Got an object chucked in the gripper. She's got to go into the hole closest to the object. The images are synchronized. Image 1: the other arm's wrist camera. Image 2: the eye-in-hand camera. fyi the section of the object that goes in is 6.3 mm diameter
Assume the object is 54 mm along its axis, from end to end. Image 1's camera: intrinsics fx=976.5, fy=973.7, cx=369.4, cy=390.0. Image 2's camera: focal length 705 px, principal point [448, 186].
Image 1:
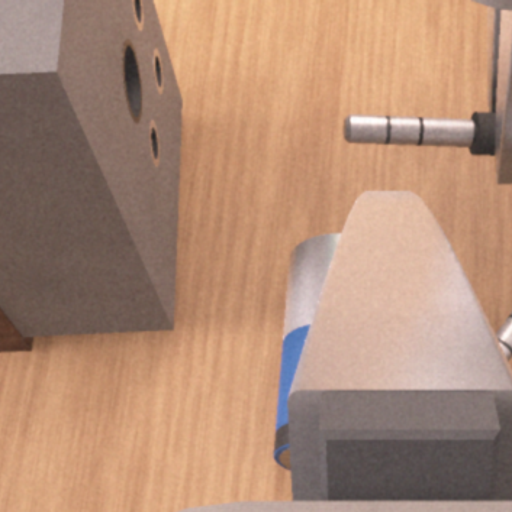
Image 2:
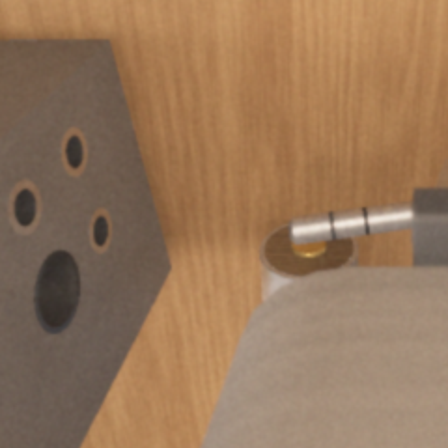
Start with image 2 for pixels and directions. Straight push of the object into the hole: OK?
No. Tilt the object's tail end 7.8° toward the bottom of the picture and 7.0° nearer to the camera, pivoting on its leading end. Shift the object 1 mm further from the camera. Then push it straight in.
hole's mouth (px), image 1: [154, 143]
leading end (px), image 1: [344, 128]
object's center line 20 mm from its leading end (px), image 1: [431, 131]
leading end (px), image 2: [290, 231]
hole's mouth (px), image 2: [100, 230]
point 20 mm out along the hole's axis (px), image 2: [189, 230]
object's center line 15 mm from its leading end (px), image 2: [357, 222]
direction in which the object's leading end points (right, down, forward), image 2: [-0.98, 0.13, -0.13]
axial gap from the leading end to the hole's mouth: 43 mm
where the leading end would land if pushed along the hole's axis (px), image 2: [97, 231]
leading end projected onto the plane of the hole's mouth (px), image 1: [153, 137]

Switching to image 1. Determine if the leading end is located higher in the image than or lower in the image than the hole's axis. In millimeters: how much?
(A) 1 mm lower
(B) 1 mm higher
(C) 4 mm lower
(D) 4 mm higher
B

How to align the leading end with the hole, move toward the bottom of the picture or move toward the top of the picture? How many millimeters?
down, 1 mm
